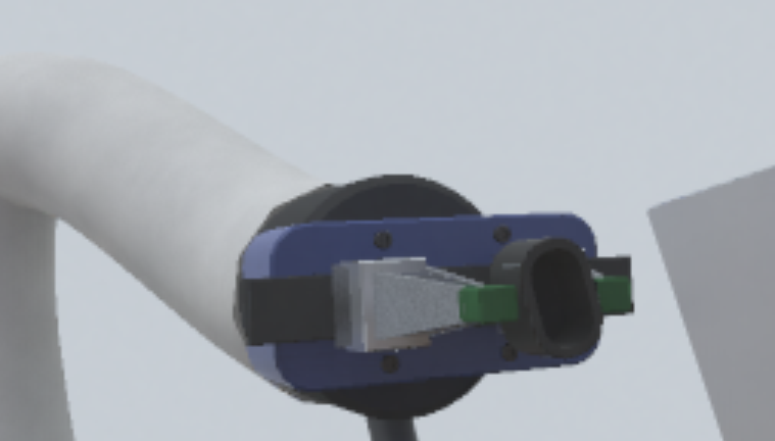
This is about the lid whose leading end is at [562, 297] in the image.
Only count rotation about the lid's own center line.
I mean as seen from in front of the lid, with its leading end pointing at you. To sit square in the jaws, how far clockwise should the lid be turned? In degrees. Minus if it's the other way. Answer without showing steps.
13
